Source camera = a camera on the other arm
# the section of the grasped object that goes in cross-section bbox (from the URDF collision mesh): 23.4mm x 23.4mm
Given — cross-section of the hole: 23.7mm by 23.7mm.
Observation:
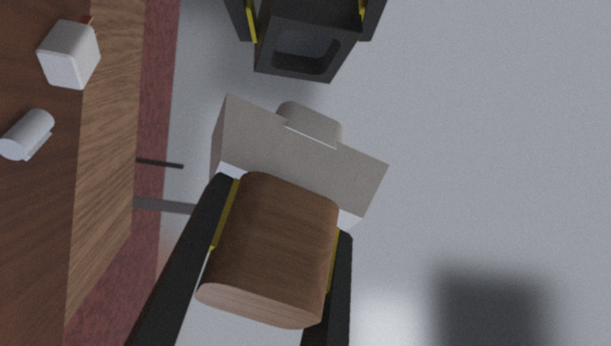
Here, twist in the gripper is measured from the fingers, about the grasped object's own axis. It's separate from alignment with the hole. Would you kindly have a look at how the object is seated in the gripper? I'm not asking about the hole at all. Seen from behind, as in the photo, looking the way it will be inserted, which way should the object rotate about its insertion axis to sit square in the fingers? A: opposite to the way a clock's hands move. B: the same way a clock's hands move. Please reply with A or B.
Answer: B
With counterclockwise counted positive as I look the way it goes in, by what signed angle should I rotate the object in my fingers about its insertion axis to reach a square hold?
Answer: -8°
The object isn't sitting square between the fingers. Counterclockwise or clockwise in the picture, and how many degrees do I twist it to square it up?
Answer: Clockwise, 8°
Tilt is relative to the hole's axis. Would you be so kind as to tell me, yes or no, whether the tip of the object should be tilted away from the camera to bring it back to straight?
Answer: No
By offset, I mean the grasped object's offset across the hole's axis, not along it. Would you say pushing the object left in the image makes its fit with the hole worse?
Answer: Yes
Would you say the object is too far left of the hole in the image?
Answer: Yes
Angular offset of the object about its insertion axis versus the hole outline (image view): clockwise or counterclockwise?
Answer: clockwise
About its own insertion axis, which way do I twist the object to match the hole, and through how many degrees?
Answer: Counterclockwise, through 5 degrees.
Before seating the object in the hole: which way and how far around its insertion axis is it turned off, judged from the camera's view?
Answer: clockwise 5°
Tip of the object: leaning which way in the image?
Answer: Right
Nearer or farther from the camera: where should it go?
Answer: farther
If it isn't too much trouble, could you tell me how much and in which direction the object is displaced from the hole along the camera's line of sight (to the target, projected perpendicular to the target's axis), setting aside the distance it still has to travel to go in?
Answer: 4 mm toward the camera
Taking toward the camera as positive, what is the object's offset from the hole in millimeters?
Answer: 4 mm
